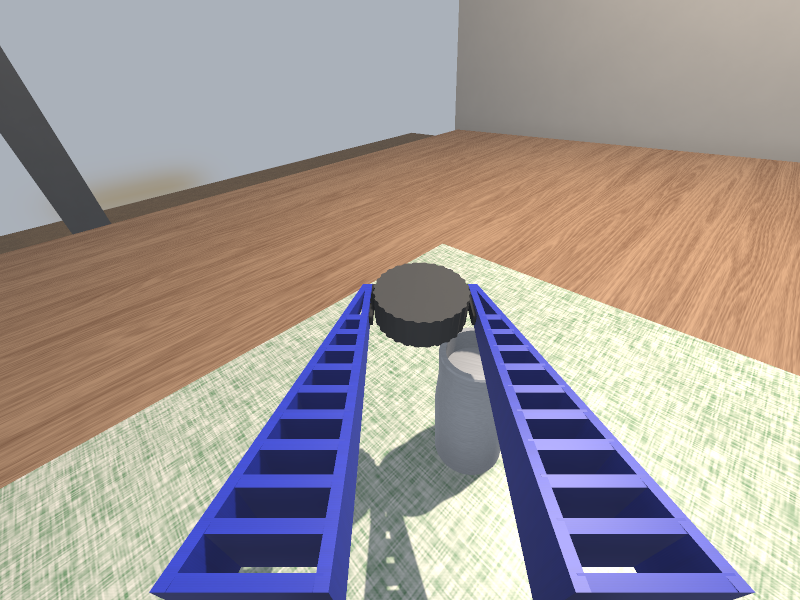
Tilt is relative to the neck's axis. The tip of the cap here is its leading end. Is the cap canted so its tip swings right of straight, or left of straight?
Left

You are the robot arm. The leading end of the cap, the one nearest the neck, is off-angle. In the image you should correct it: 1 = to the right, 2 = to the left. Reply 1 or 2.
1

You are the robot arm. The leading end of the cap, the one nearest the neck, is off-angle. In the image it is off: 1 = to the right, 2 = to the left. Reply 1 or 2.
2

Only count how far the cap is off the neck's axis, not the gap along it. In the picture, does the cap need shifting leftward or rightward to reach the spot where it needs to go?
It needs shifting rightward.

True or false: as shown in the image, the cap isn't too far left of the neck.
False

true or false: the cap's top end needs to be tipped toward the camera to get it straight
false
